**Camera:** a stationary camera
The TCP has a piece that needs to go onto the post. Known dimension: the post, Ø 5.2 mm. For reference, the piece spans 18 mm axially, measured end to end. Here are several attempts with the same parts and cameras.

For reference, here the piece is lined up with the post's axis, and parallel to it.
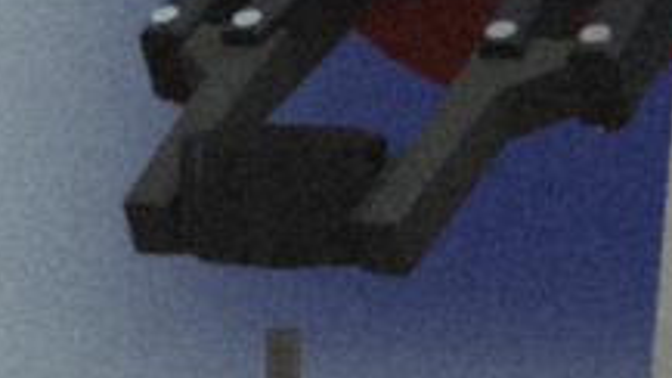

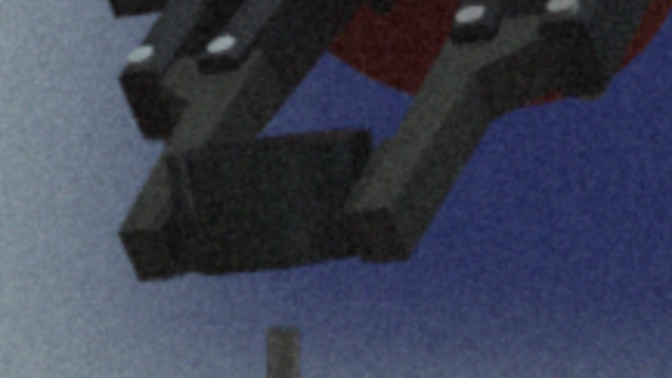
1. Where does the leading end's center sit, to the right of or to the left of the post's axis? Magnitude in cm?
0.0 cm
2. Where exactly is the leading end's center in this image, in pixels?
(284, 258)

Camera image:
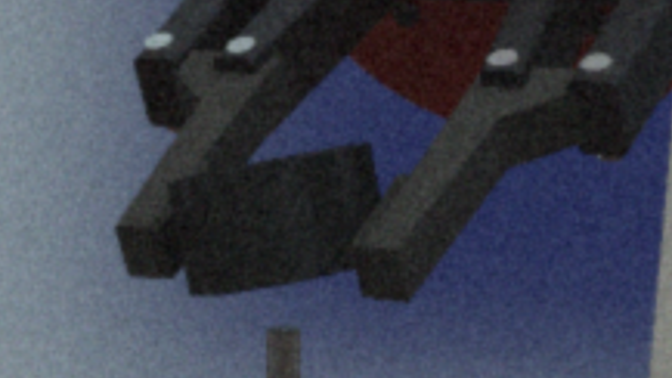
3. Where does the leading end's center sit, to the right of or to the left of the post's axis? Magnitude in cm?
0.1 cm right
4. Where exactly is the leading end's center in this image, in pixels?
(291, 276)

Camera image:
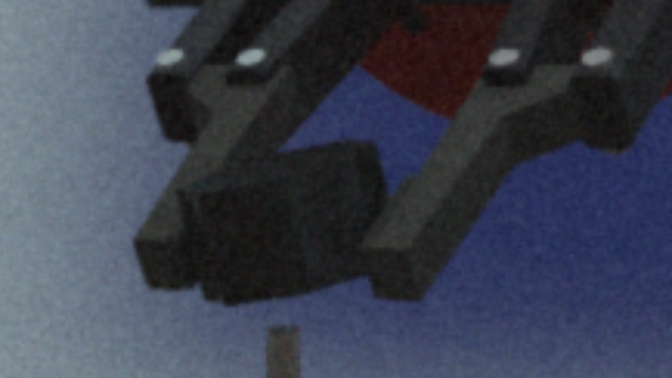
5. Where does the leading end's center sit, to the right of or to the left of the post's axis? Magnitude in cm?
0.3 cm right
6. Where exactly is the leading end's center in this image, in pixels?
(303, 277)

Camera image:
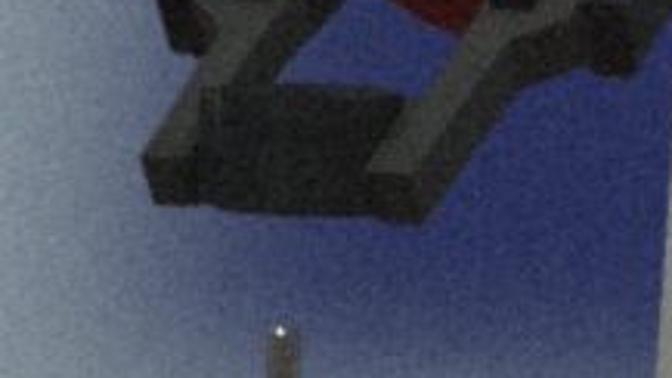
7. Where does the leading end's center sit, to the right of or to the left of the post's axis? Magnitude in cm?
0.2 cm right
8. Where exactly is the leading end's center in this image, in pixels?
(298, 205)

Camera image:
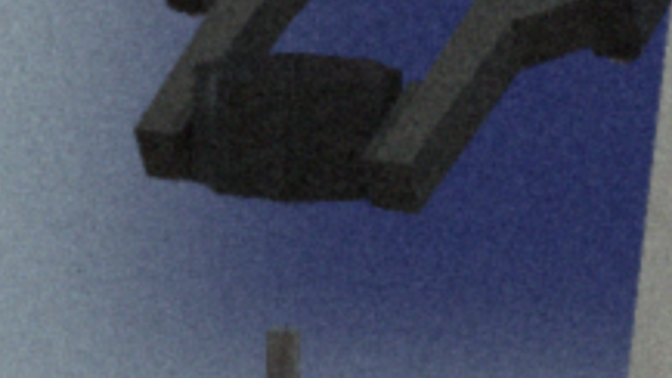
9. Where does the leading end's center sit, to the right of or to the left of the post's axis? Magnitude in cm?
0.2 cm right
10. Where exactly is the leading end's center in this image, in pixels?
(294, 183)

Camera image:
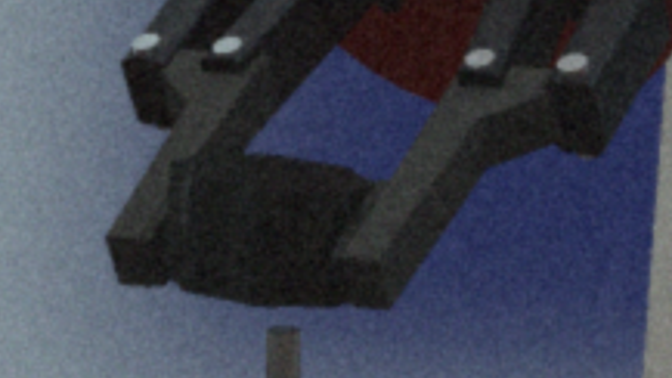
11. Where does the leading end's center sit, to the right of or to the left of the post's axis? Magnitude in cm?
0.3 cm left
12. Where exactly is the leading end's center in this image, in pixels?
(260, 285)
